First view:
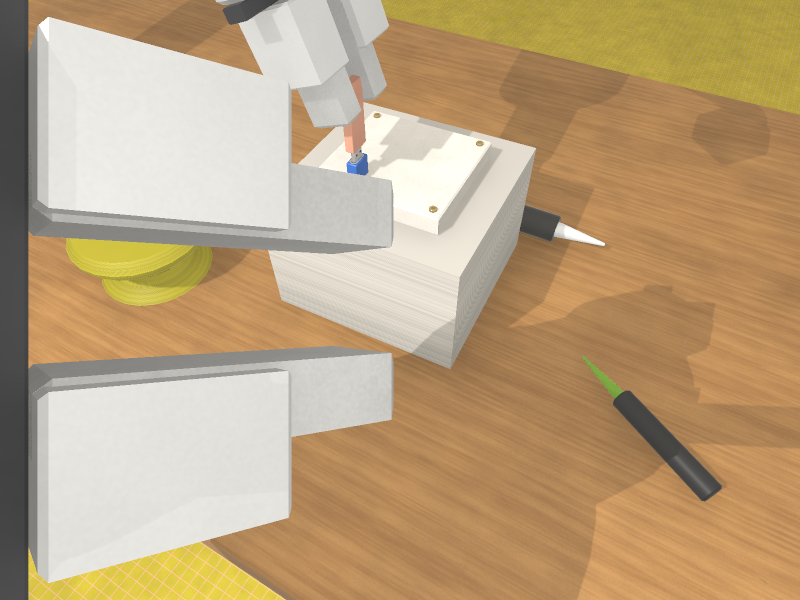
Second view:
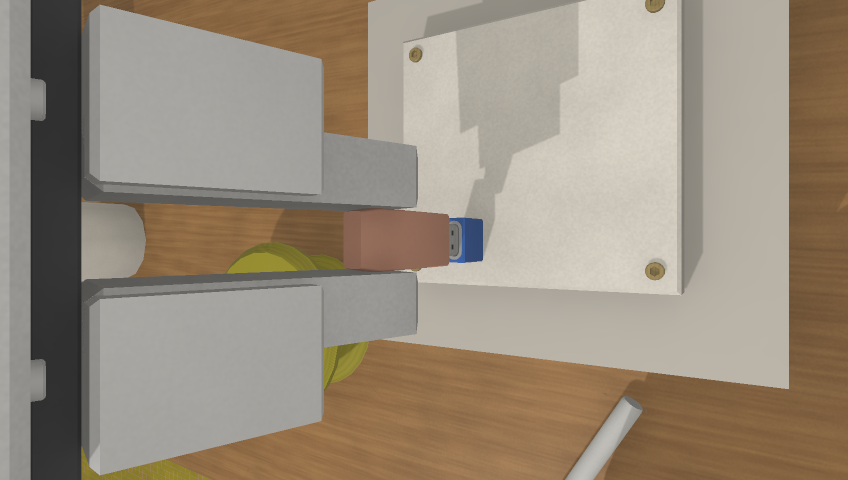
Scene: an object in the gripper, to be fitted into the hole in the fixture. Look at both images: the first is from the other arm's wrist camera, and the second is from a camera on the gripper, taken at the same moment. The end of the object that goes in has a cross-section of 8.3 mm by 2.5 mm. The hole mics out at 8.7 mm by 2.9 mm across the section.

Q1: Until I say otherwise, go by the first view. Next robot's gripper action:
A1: It's lined up and straight, so guide it straight in.
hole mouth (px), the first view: (356, 158)
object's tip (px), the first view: (356, 158)
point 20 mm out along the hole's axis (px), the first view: (353, 124)
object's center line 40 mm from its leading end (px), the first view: (350, 86)
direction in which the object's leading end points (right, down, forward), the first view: [0.01, 0.65, 0.76]
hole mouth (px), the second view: (454, 240)
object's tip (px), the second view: (454, 240)
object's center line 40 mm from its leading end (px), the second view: (359, 240)
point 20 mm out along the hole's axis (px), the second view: (413, 240)
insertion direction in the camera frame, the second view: [0.51, 0.00, 0.86]
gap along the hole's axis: 0 mm
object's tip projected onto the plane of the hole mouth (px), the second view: (454, 240)
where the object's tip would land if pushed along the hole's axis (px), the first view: (356, 158)
